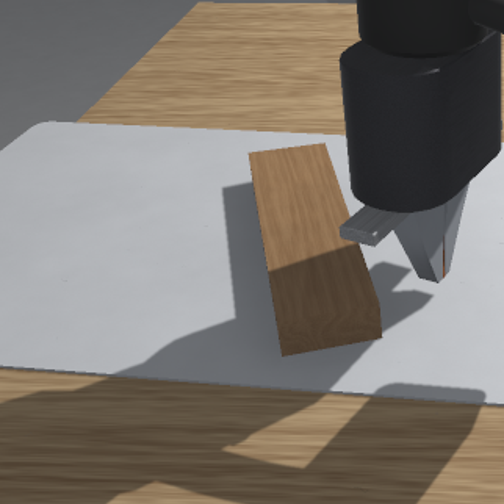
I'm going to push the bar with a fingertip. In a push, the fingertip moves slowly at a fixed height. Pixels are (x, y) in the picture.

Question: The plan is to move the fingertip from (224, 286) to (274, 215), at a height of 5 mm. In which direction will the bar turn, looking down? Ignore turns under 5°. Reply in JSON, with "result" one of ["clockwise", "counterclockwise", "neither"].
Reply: {"result": "clockwise"}
